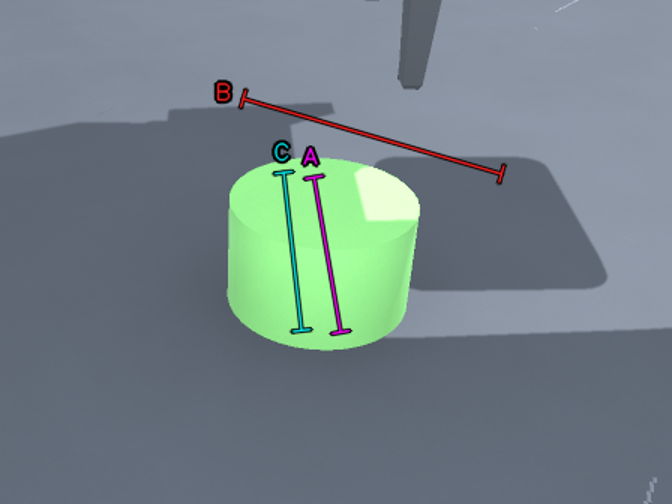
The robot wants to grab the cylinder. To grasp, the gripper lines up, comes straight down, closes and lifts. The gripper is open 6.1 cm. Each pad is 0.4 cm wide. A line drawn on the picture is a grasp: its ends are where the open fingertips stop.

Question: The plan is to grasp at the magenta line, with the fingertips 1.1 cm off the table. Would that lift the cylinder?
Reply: Yes.
